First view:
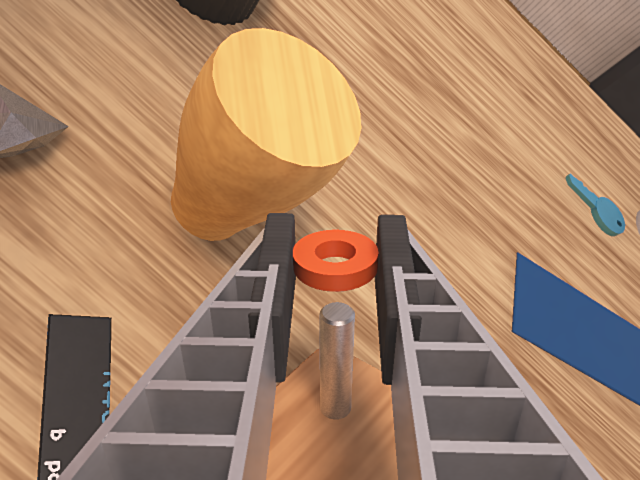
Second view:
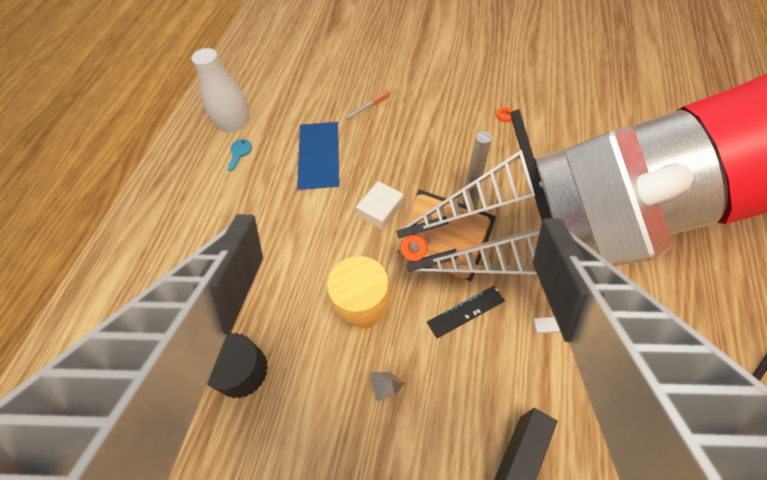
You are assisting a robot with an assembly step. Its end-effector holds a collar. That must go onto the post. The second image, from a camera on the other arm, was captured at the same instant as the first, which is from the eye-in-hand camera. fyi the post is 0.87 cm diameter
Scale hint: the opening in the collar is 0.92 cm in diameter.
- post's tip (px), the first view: (337, 311)
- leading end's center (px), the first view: (335, 267)
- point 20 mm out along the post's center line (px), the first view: (338, 243)
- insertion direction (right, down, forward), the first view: [0.00, 0.83, 0.57]
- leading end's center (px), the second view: (415, 247)
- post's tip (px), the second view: (415, 245)
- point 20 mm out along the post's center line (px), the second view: (409, 248)
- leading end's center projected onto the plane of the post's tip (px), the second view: (420, 244)
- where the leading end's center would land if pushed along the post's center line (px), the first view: (334, 320)

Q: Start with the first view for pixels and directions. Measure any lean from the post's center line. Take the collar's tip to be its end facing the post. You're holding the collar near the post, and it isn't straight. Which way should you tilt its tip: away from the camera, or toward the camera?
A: away

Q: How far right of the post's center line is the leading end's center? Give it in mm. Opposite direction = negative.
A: -0.6

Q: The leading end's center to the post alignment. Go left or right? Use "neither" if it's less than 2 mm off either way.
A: neither

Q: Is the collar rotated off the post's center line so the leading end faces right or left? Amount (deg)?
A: right, 1 degree

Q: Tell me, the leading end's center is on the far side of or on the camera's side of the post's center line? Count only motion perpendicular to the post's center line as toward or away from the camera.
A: camera's side

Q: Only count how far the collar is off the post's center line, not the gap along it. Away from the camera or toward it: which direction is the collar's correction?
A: Away from the camera.

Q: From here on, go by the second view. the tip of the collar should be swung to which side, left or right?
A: left

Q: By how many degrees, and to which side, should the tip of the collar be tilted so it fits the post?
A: 2° to the left
